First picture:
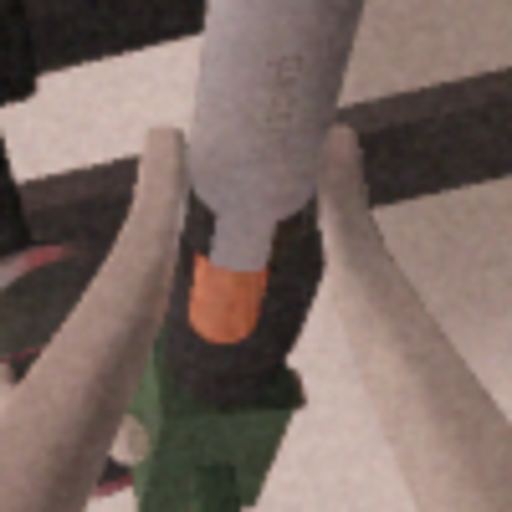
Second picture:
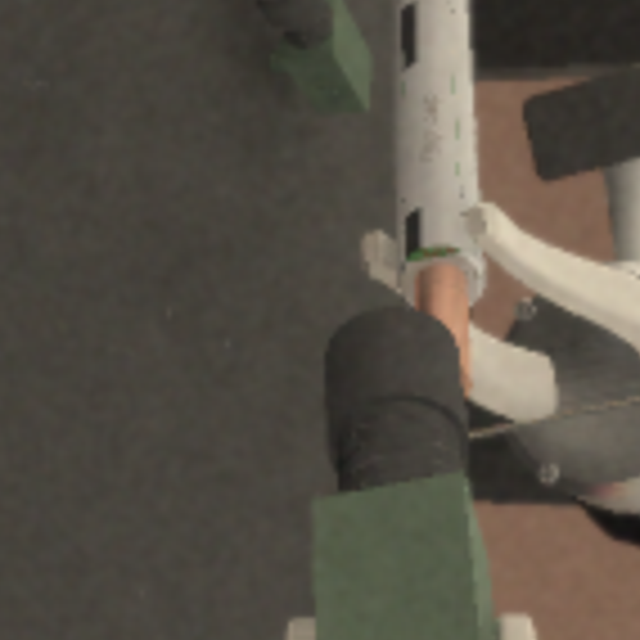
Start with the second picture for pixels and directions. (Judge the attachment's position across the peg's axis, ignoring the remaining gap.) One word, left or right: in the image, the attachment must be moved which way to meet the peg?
right

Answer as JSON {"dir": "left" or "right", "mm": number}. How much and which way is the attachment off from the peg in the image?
{"dir": "left", "mm": 7.4}

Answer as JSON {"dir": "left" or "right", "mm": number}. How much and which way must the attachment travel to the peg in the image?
{"dir": "right", "mm": 7.4}

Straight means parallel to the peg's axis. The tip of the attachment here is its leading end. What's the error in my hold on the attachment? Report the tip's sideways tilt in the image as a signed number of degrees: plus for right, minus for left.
-2°

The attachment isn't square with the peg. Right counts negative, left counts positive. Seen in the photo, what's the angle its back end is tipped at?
-2°

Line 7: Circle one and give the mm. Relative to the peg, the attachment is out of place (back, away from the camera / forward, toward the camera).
Forward, toward the camera, 8.8 mm
